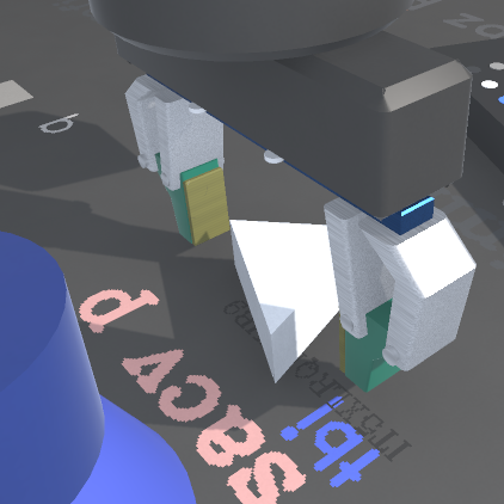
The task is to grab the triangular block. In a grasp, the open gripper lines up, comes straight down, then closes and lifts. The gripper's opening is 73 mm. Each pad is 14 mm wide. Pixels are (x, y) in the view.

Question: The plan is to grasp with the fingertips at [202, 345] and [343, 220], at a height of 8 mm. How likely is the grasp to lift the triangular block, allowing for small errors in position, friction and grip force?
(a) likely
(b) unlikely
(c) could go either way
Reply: c
